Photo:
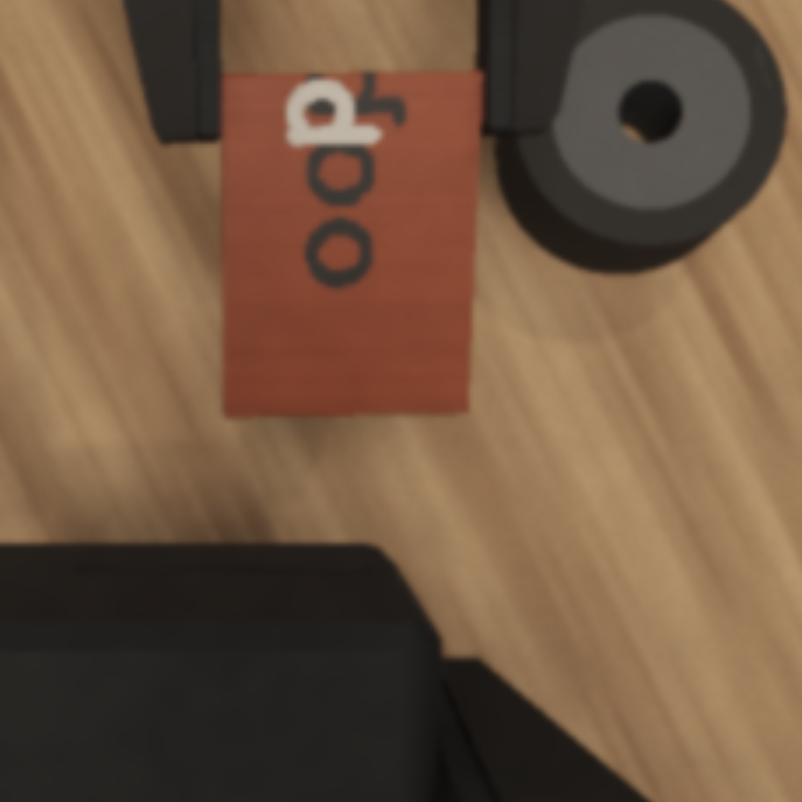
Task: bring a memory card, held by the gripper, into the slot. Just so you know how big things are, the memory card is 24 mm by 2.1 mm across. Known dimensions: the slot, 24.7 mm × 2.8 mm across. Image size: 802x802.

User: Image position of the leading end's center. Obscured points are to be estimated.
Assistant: (345, 414)
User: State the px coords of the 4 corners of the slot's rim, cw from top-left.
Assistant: (81, 564), (361, 565), (364, 571), (79, 571)
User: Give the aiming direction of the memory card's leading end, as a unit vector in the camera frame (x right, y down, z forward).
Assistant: [0.01, 0.96, 0.29]
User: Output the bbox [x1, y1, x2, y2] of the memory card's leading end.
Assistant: [222, 410, 468, 418]
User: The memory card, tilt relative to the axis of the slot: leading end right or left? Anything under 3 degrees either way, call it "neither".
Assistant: neither
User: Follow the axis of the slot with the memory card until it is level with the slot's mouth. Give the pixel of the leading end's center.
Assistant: (342, 526)
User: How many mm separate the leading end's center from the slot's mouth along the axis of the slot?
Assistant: 11.2 mm
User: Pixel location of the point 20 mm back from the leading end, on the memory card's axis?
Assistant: (348, 205)
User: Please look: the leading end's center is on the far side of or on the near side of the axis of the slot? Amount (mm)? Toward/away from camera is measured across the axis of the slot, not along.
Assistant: 20.1 mm to the far side
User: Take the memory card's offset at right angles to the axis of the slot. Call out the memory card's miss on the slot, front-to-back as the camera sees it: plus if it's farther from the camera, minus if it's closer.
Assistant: +20.1 mm
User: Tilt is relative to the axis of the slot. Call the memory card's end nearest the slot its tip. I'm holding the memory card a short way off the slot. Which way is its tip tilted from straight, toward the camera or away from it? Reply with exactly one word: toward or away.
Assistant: away
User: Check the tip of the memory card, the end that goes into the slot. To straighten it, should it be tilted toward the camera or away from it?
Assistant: Toward the camera
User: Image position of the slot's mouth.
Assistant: (221, 568)
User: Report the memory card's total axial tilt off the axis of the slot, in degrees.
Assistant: 5
